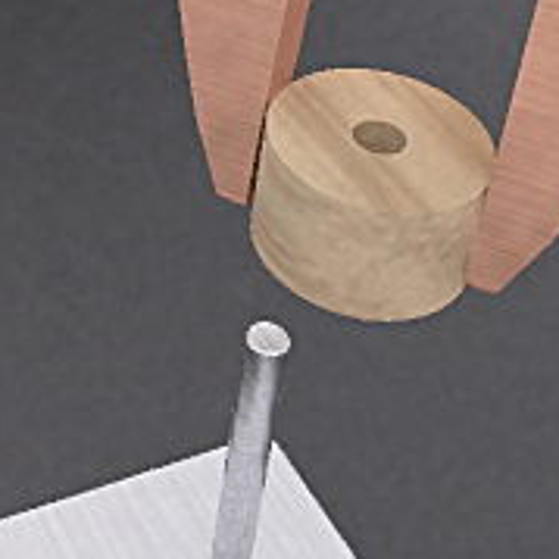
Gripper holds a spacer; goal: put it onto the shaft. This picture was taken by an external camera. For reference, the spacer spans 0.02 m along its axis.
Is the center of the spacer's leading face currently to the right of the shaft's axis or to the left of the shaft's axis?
right
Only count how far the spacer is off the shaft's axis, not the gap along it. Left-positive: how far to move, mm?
11 mm
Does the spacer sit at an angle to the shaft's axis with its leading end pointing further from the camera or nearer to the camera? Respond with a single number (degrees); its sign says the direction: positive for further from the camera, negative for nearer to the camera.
0
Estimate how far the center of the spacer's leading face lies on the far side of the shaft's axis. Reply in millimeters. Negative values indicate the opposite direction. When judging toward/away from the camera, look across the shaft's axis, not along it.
6
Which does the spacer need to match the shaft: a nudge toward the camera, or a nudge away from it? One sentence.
It needs a nudge toward the camera.
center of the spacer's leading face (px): (358, 241)
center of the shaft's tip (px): (267, 336)
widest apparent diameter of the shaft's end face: 40 px
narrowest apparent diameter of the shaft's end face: 28 px
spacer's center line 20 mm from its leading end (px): (379, 138)
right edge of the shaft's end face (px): (287, 341)
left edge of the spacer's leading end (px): (251, 216)
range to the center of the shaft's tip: 25.9 cm
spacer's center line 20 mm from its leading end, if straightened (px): (379, 138)
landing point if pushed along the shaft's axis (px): (341, 328)
